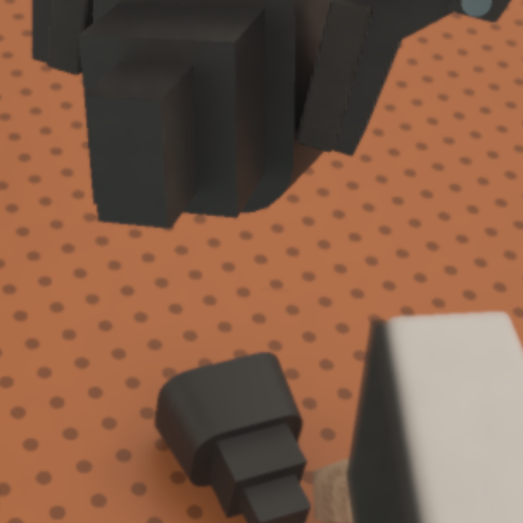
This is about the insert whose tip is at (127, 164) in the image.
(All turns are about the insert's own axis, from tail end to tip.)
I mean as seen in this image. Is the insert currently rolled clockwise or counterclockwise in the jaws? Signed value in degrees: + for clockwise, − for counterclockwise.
-13.1
